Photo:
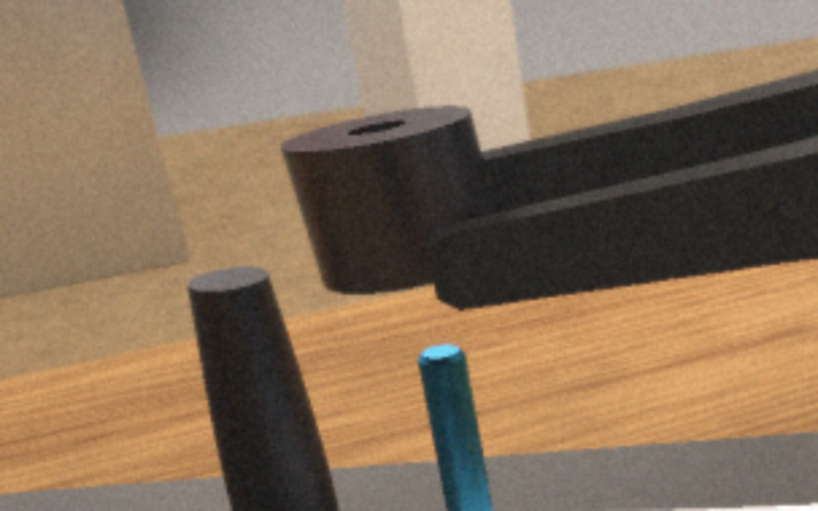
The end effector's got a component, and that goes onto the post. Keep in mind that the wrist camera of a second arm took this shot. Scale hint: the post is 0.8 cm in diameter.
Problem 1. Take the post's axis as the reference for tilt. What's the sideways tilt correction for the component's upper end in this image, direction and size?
Right, 5°
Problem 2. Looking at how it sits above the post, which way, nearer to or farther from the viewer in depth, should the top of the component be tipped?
Toward the viewer
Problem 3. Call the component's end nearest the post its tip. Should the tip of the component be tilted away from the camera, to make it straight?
Yes
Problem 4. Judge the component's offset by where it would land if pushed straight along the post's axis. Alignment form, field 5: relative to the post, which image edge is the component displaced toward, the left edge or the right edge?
Left edge
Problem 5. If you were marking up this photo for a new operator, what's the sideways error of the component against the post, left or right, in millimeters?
Left, 1.5 mm
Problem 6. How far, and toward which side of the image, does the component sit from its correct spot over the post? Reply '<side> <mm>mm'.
left 1.5mm
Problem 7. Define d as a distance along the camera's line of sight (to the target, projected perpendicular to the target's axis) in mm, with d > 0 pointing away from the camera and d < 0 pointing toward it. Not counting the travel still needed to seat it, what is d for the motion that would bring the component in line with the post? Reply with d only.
3.3
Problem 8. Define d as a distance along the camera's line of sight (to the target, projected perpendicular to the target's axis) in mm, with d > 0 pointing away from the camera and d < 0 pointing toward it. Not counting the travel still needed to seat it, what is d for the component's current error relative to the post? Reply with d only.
-3.3
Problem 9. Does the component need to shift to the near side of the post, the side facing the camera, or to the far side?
far
